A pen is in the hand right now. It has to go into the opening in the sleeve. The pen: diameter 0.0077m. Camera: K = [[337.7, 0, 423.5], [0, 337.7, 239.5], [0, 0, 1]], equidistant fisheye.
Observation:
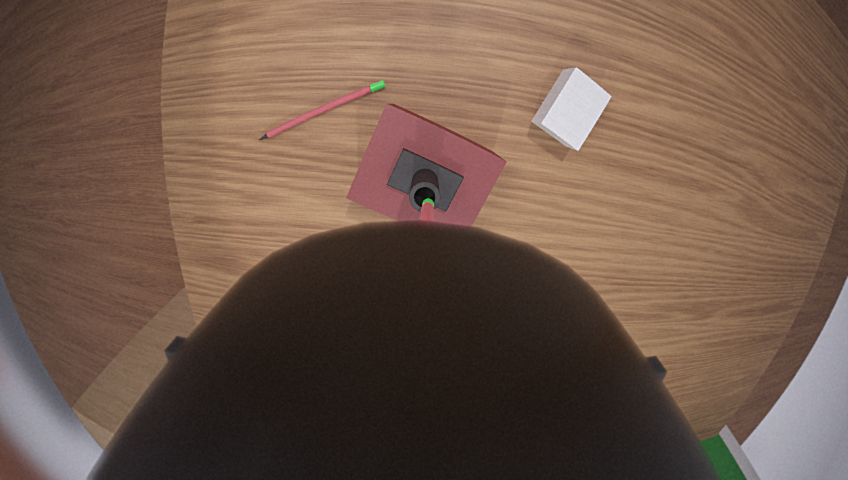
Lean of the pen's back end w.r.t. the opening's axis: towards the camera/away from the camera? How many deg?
Towards, 7°
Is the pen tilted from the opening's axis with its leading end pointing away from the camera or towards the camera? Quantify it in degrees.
Away, 7°
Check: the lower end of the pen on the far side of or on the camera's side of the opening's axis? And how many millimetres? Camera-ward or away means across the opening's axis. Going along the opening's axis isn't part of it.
Far side, 3 mm
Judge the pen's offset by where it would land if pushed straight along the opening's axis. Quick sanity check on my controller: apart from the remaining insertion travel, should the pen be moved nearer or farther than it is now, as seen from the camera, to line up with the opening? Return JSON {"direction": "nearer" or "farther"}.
{"direction": "nearer"}
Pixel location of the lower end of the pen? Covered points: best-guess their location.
[428, 203]
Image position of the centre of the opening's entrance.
[424, 197]
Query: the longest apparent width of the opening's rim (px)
21 px
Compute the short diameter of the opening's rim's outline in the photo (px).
20 px
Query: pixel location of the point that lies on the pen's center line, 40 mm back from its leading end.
[426, 215]
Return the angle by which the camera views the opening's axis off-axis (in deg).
16°
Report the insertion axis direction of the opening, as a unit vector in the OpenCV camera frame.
[0.01, -0.39, 0.92]
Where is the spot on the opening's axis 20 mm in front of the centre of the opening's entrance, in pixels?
[424, 206]
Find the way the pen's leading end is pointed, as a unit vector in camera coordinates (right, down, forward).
[0.03, -0.27, 0.96]
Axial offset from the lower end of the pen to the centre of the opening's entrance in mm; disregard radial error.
Unclear from this far: roughly 0 to 14 mm. A closer look would settle it.
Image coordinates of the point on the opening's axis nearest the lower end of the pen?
[424, 199]
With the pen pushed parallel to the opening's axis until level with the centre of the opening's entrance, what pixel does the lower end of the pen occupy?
[428, 202]
